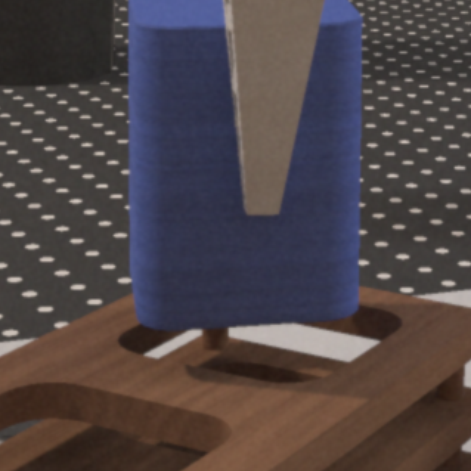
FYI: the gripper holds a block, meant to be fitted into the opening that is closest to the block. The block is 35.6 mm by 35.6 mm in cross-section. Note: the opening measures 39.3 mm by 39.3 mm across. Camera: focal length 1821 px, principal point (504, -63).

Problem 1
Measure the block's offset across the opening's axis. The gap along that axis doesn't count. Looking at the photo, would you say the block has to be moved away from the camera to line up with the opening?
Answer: Yes
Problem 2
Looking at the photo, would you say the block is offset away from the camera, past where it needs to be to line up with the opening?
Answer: No
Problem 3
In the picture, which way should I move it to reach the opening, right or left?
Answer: right
